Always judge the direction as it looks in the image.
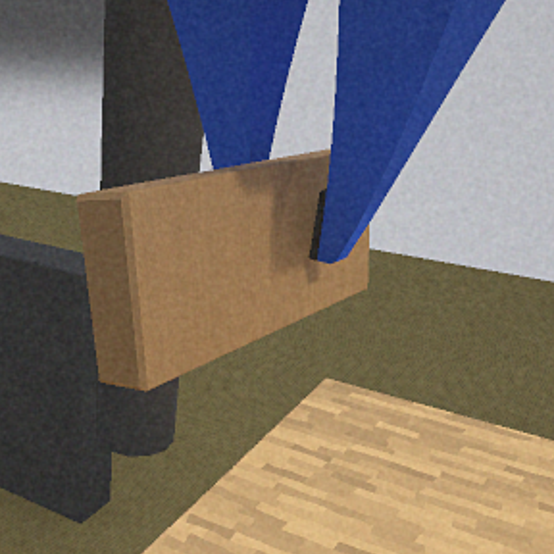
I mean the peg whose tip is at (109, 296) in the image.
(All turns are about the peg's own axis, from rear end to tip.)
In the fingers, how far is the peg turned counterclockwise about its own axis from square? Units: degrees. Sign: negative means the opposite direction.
10.8

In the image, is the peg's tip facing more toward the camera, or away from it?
Toward
